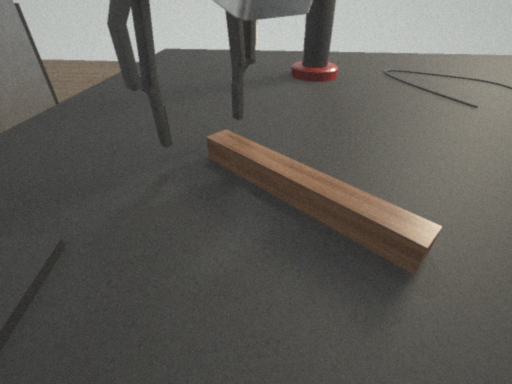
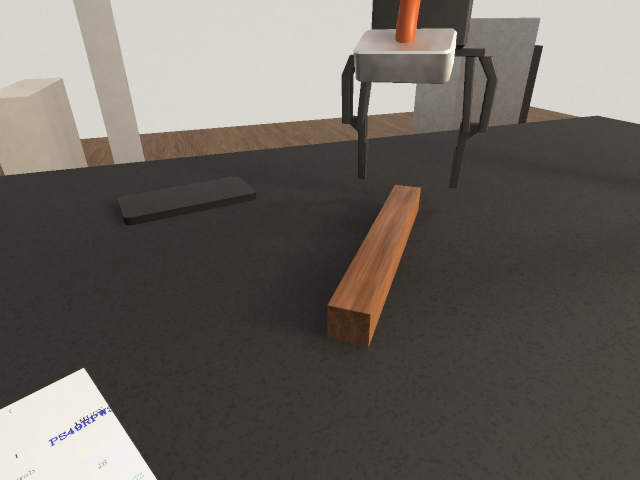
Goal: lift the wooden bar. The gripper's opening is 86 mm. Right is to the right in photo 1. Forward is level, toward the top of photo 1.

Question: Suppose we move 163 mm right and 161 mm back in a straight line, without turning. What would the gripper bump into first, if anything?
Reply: Nothing
